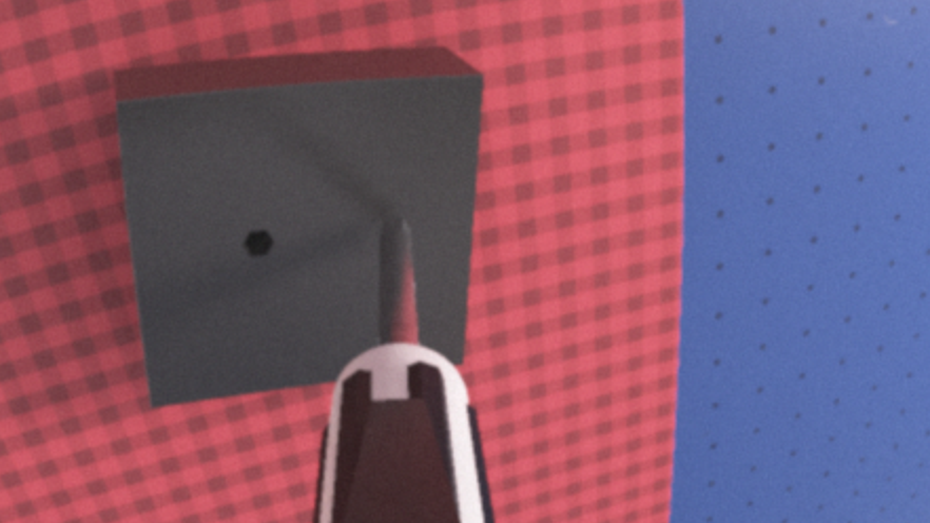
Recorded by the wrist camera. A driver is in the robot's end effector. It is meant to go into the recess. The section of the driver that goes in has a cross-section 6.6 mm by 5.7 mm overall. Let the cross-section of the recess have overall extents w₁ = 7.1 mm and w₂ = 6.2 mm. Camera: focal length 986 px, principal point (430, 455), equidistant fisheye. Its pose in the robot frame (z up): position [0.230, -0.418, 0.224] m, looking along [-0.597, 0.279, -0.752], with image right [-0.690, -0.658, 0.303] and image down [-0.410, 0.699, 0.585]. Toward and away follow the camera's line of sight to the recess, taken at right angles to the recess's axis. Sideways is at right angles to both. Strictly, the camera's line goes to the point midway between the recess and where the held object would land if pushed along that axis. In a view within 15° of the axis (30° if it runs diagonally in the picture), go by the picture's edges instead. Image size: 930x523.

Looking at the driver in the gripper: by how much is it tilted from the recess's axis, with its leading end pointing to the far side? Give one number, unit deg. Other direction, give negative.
13
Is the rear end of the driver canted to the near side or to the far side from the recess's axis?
Near side
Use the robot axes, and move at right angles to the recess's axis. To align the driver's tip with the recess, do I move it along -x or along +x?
+x
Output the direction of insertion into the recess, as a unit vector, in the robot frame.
[0.00, 0.00, -1.00]
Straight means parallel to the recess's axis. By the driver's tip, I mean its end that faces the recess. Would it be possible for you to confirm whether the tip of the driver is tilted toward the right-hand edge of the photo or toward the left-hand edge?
It is tilted toward the right-hand edge.
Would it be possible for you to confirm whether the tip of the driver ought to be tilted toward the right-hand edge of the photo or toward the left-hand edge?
It ought to be tilted toward the left-hand edge.
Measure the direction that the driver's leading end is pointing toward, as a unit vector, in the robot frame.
[-0.28, -0.09, -0.96]
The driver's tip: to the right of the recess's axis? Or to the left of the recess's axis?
Right
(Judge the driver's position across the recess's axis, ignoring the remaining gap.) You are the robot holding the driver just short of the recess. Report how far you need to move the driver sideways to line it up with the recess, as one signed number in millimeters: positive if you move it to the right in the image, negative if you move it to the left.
-27.9 mm
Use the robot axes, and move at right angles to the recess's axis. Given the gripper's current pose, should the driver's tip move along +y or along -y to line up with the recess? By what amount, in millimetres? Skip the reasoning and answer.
21.2 mm +y
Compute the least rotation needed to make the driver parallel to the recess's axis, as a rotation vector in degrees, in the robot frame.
[5, -16, 0]
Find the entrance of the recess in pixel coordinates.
(258, 243)
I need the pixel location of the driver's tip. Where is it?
(395, 229)
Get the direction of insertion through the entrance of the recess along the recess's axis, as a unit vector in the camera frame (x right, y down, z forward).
[-0.30, -0.59, 0.75]
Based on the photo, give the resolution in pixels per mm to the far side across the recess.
4.1
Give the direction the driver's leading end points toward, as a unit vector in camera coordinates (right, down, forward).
[-0.04, -0.51, 0.86]
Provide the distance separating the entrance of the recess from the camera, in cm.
21.8 cm
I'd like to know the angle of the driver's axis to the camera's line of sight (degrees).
18
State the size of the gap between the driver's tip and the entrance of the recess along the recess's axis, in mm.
4.8
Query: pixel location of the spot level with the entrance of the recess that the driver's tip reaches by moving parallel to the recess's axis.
(389, 220)
